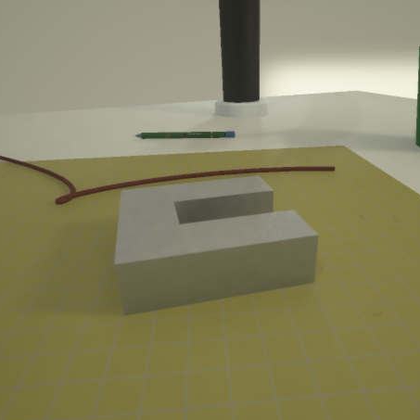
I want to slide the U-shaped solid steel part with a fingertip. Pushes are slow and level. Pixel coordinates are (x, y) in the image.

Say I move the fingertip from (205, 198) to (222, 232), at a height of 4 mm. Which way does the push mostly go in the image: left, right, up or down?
down

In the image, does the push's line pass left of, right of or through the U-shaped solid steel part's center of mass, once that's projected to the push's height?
Right of it

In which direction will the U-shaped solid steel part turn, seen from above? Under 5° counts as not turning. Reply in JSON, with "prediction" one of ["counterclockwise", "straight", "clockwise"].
{"prediction": "clockwise"}
